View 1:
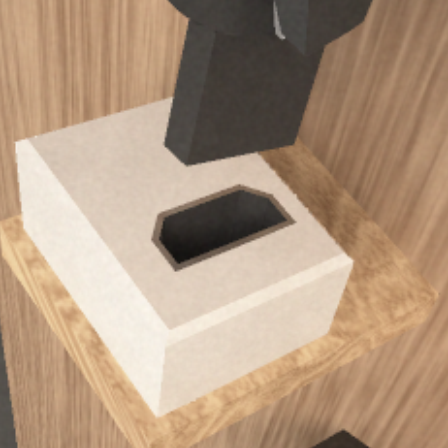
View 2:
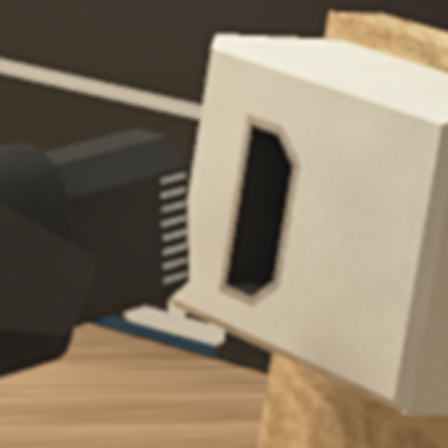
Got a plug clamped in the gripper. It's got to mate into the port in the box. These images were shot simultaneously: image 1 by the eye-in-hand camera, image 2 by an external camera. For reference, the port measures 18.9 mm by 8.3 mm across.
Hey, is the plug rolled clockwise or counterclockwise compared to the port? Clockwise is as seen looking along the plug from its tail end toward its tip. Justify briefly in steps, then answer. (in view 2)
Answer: Across its tip, its midline runs from (162, 134) to (167, 296)
Matched to the port, that would run from (165, 135) to (164, 295)
So it's rolled about 3° counterclockwise
So: counterclockwise
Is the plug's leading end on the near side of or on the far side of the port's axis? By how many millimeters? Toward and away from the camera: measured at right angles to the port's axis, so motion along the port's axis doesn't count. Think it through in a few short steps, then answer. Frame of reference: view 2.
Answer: View 2: tip at (164, 216), port at (261, 214)
View 1: tip at (224, 139), port at (218, 222)
Let g be the gap along the axis, d the offset away from view 2's camera, and s the offset downward in view 2
s ≈ 0.3 mm
In view 2 it looks 10.3 mm out along the axis: 0.77 g + 0.63 d = 10.3
In view 1 it looks 10.8 mm out along the axis: 0.68 g - 0.42 d + 0.59 s = 10.8
Solving: g = 14.7 mm, d = -1.6 mm
So: 1.6 mm to the near side
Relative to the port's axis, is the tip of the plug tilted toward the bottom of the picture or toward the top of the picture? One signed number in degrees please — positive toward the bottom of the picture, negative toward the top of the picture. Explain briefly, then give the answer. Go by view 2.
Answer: Tip at (164, 216)
10 mm back along its center line: (95, 235)
If it were straight, that would be at (90, 215)
The difference has a component of 20.1 px toward the bottom of the picture
At about 9.33 px/mm, that's 20.1 / 9.33 = 2.2 mm
Its tail end leans asin(2.2 / 10) = 13° that way, so its tip points toward the top of the picture
So: -13
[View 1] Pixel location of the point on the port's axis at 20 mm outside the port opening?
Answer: (236, 115)
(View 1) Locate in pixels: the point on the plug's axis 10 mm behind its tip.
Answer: (241, 70)
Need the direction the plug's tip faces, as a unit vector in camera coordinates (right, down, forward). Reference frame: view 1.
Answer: [-0.31, 0.70, 0.64]
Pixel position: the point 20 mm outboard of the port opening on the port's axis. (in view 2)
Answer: (116, 213)
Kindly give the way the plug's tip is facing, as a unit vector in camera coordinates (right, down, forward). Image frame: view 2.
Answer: [0.83, -0.19, 0.53]
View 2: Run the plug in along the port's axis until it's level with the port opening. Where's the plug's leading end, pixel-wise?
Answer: (269, 216)
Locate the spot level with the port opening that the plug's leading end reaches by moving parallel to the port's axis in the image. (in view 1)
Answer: (212, 215)
